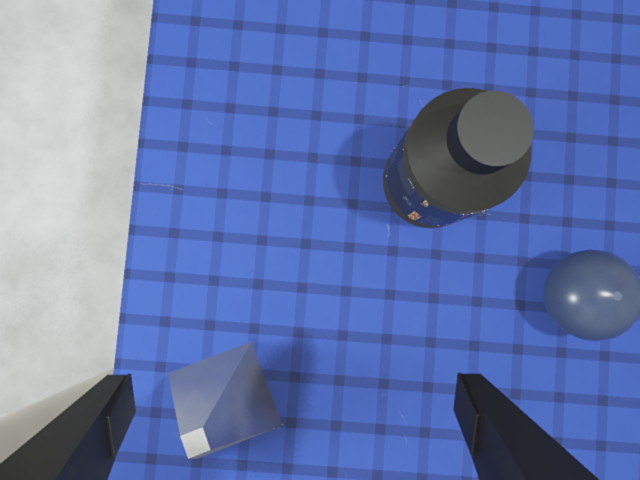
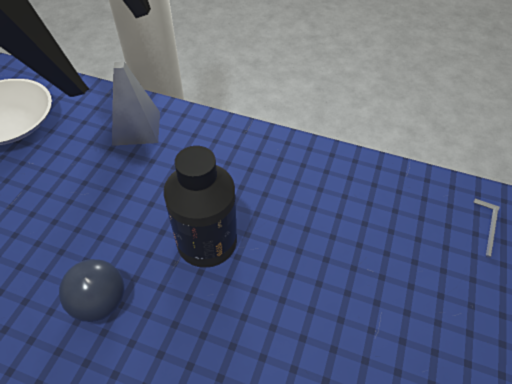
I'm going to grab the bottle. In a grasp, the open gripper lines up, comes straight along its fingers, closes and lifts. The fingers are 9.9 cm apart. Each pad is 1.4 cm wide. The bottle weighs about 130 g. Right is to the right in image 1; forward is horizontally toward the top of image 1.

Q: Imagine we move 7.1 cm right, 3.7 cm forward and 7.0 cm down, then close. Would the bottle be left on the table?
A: Yes.
